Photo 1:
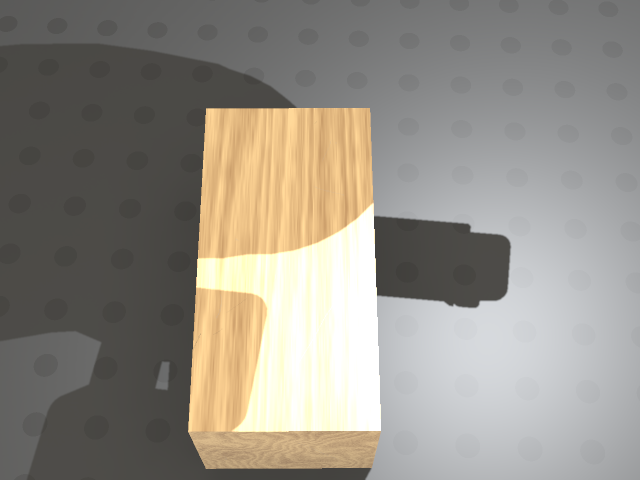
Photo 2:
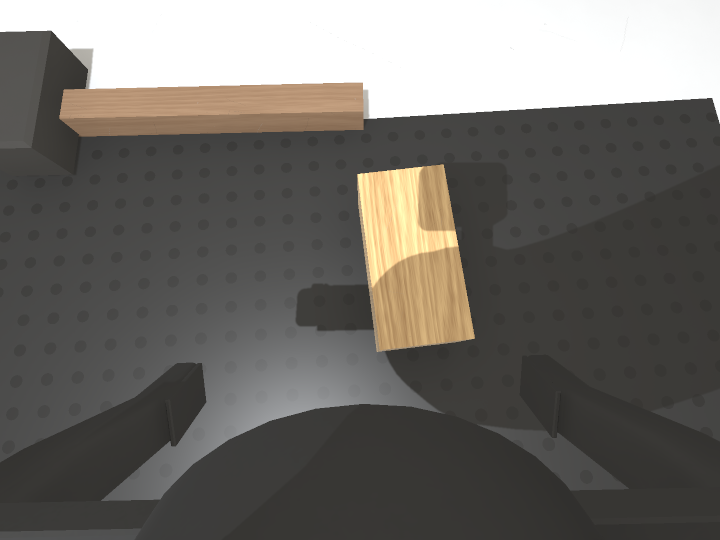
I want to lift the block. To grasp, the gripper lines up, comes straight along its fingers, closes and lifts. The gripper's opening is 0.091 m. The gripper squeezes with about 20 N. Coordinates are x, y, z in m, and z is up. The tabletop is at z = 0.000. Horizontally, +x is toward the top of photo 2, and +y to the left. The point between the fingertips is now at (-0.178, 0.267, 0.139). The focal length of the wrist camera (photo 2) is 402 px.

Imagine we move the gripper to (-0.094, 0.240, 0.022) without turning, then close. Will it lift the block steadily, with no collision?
Yes
